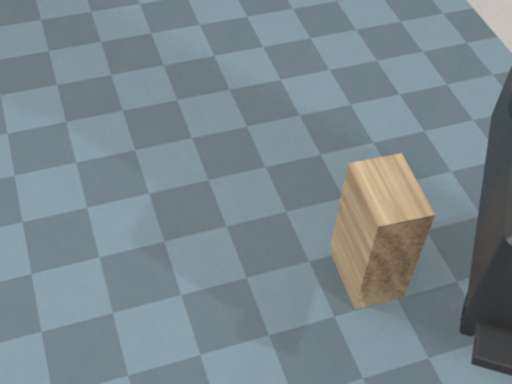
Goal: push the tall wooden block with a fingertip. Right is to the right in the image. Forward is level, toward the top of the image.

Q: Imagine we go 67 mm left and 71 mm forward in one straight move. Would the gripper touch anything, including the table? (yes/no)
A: yes
